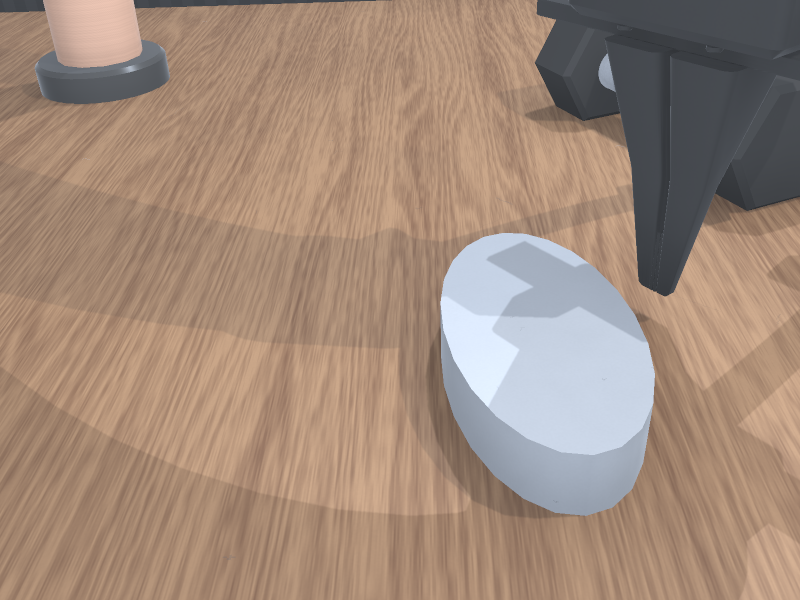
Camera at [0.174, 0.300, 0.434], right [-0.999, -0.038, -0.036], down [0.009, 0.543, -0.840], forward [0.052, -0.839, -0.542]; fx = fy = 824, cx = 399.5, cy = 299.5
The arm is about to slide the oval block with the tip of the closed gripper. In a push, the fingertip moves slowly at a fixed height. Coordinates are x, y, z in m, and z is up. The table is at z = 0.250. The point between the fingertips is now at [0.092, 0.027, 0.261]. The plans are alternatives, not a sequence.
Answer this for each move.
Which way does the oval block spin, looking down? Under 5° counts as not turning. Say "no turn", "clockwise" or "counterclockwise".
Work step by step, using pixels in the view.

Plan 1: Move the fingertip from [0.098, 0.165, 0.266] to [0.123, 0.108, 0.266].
Center of mass: [537, 350]
Path: [757, 576] to [612, 421]
The line of the push goes through the center of mass.
That leaves almost no lever to turn it.
Answer: no turn

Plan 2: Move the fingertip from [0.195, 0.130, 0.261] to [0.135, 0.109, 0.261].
Center of mass: [537, 350]
Path: [372, 483] to [571, 435]
Looking along the push, its line passes 0.042 m right of the center of mass.
Pushing on the right turns it counterclockwise.
Answer: counterclockwise

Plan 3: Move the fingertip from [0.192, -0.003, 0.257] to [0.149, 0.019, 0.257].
Center of mass: [537, 350]
Path: [399, 263] to [504, 288]
Looking along the push, its line passes 0.040 m left of the center of mass.
Pushing on the left turns it clockwise.
Answer: clockwise
